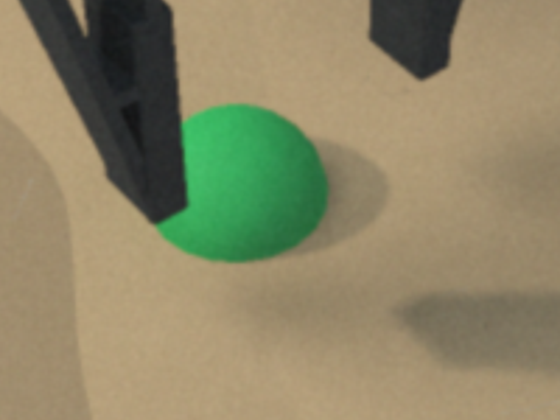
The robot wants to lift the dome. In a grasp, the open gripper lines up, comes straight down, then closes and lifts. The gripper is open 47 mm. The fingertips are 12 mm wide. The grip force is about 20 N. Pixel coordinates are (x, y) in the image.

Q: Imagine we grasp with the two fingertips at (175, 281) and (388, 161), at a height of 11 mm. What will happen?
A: A finger catches its edge, and pushes it aside.
